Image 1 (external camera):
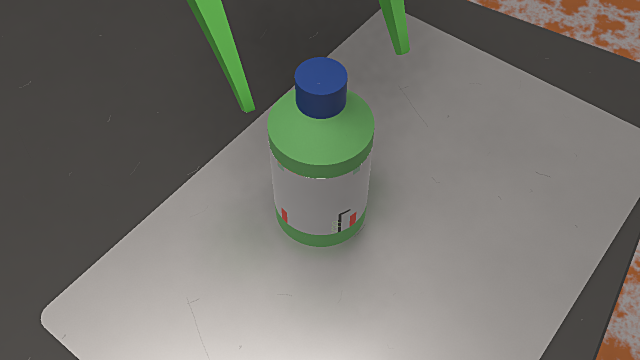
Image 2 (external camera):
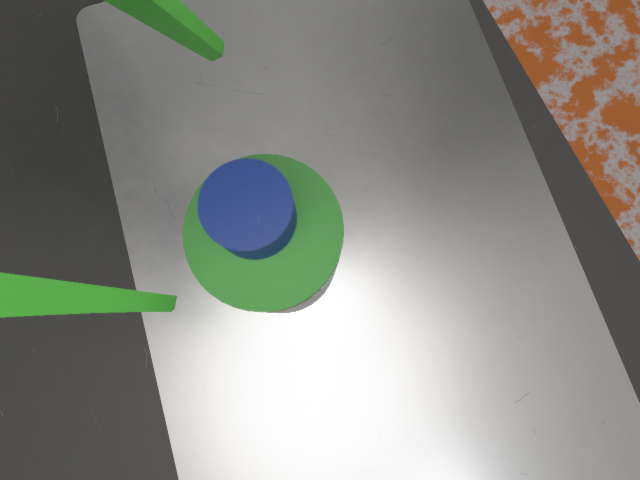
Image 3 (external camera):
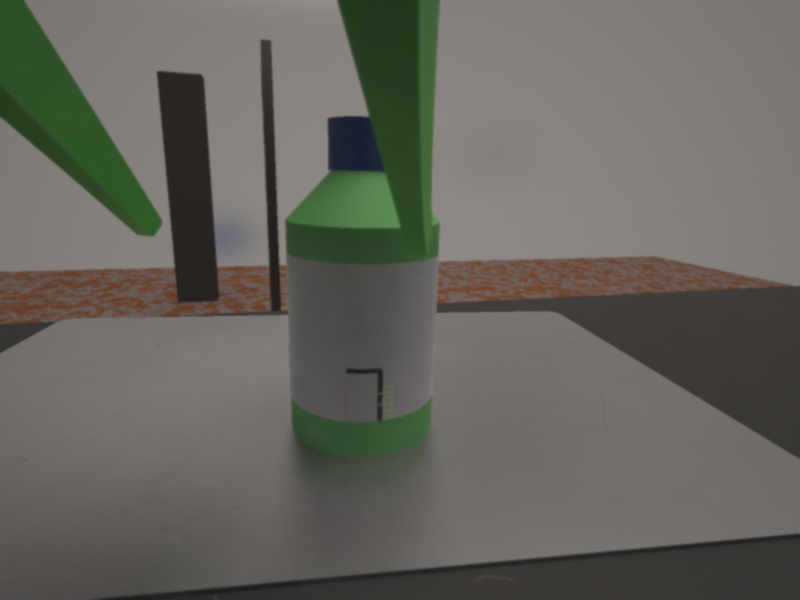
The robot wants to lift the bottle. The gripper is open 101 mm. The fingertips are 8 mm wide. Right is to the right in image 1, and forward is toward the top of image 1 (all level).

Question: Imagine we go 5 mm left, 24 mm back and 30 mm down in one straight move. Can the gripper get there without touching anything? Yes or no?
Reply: Yes
